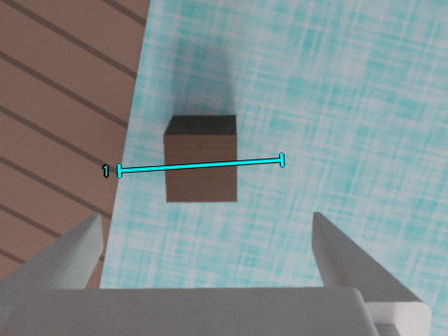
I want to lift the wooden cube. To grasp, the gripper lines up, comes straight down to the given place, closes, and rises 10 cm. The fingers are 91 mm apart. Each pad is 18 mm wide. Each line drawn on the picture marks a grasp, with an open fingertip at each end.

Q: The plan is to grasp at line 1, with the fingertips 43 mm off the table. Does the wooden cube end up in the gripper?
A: No
